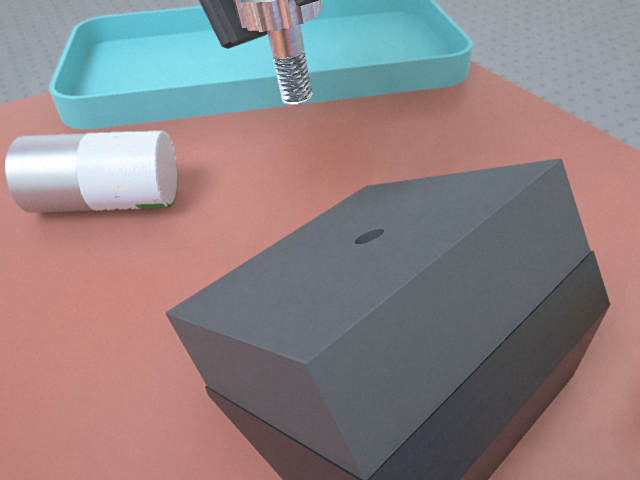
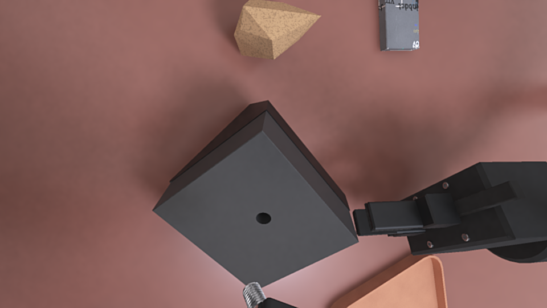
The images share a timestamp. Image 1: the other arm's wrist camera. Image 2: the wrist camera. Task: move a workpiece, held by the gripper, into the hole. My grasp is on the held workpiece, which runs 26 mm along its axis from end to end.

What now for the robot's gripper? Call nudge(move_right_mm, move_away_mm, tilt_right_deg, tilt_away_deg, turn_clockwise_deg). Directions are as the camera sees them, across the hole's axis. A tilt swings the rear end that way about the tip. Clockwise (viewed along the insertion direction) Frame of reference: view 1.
nudge(2.6, -2.2, -12, 26, 0)
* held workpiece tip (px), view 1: [297, 97]
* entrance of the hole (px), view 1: [369, 236]
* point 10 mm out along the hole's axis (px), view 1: [354, 202]
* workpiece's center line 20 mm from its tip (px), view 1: [281, 16]
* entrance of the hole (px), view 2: [263, 218]
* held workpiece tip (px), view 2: [251, 289]
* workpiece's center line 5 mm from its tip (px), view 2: [255, 298]
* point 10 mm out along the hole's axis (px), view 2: [262, 232]
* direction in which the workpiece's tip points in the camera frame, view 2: [-0.37, -0.22, 0.90]
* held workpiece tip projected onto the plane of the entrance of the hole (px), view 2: [259, 222]
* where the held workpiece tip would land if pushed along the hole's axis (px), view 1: [359, 238]

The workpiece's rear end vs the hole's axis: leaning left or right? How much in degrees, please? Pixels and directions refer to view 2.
right, 22 degrees

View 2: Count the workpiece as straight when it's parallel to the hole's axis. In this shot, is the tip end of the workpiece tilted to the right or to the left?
It's tilted to the left.
